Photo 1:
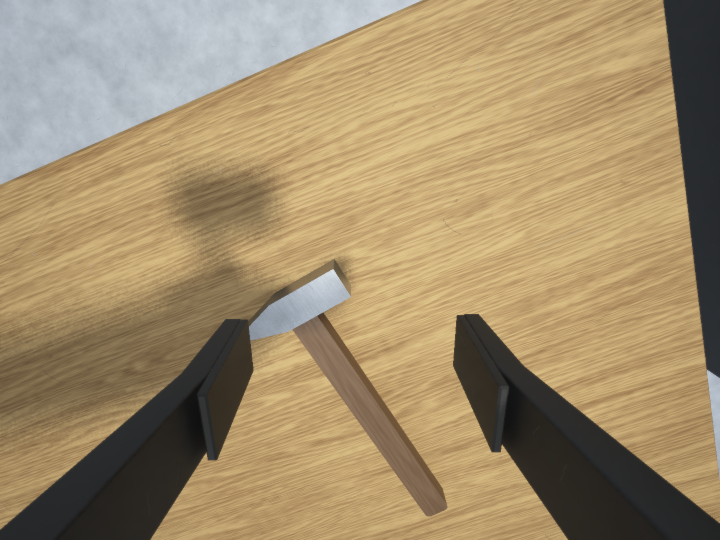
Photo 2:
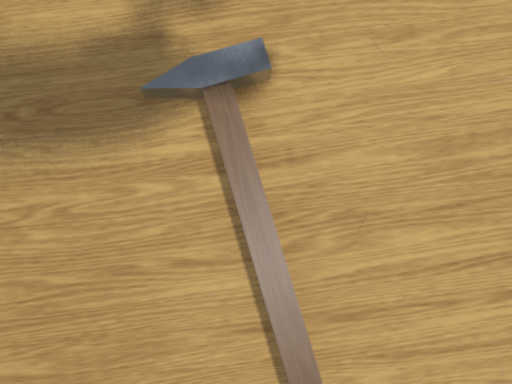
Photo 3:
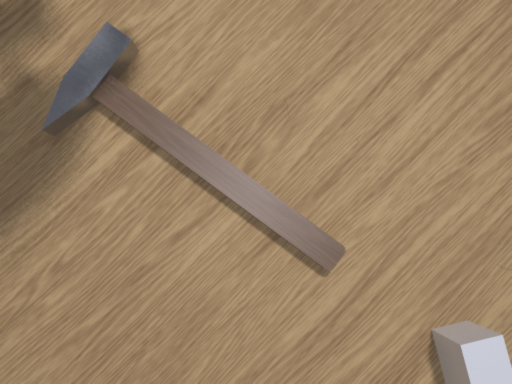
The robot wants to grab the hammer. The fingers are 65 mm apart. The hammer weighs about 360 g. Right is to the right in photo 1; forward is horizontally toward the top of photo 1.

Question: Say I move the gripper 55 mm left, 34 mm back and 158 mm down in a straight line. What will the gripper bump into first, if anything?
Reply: The hammer
